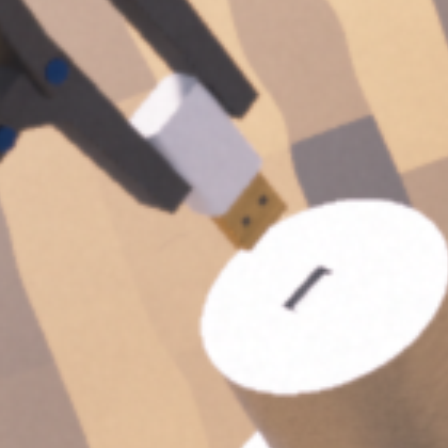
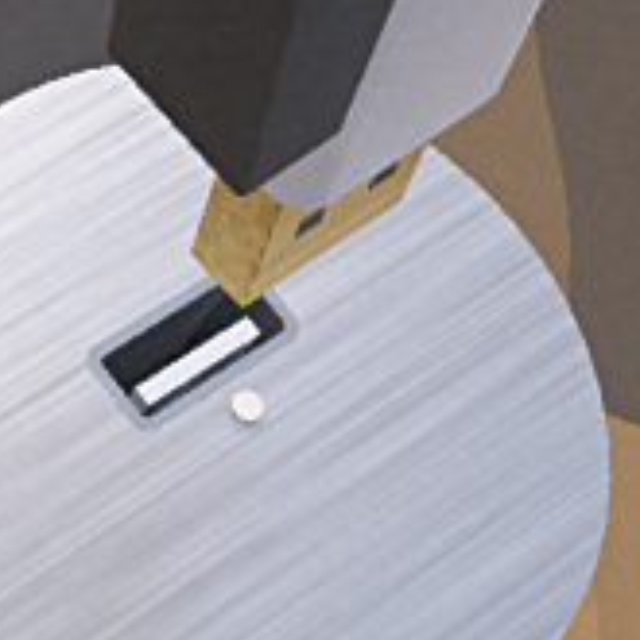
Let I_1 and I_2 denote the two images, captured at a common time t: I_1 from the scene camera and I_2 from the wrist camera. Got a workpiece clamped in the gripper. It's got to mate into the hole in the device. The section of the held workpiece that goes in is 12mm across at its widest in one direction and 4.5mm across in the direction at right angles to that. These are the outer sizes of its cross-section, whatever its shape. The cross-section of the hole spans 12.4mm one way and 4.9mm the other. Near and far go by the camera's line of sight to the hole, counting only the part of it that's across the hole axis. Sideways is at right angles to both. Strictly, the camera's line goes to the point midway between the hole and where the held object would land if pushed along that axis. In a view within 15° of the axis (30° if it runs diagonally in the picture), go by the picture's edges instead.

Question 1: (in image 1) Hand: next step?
Swing the workpiece's tail end 8 deg to the right and 5 deg toward the viewer, pivoting on its tip. Shift the workpiece 1.8 mm to the right and 2.7 mm away from the viewer. Then slide it straight in.
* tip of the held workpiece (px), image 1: (263, 229)
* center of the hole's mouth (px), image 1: (307, 288)
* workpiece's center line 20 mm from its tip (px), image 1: (204, 157)
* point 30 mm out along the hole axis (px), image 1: (246, 180)
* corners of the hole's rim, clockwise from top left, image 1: (318, 263), (336, 270), (296, 314), (278, 307)
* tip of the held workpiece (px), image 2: (295, 227)
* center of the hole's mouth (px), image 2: (194, 343)
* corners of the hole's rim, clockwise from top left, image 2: (97, 360), (241, 269), (289, 328), (145, 420)
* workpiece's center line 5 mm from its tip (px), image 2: (316, 175)
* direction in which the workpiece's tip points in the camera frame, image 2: [-0.03, 0.43, 0.90]
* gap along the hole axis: 20.3 mm
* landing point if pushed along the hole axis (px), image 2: (174, 383)
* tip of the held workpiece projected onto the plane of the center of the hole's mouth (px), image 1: (303, 301)

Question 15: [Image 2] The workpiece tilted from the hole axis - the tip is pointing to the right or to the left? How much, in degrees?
9 deg right

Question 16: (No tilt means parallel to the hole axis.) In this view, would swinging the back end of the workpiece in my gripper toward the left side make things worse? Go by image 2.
Yes
